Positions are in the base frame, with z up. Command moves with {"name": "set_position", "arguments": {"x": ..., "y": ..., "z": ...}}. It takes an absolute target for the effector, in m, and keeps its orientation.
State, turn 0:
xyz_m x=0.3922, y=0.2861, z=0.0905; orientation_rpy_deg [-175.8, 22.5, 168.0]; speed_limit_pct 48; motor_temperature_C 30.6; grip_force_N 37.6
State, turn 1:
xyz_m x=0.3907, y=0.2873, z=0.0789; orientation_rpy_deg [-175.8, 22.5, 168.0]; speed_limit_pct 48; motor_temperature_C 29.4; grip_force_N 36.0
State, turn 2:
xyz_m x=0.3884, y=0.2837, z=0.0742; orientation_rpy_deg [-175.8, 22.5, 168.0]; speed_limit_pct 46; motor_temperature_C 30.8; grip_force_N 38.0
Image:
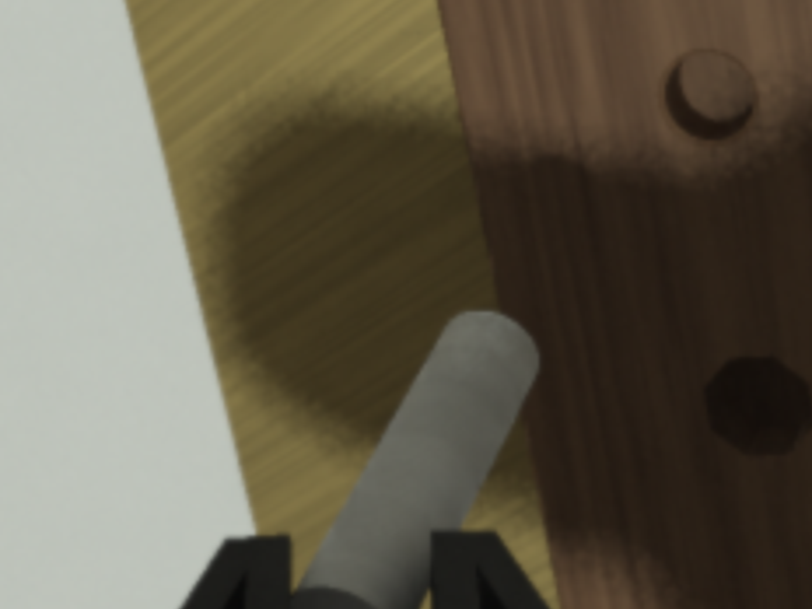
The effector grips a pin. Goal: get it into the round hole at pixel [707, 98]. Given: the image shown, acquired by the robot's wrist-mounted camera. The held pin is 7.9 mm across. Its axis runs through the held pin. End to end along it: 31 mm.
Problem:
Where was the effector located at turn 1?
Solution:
x=0.3907, y=0.2873, z=0.0789
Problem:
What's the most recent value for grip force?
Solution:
38.0 N
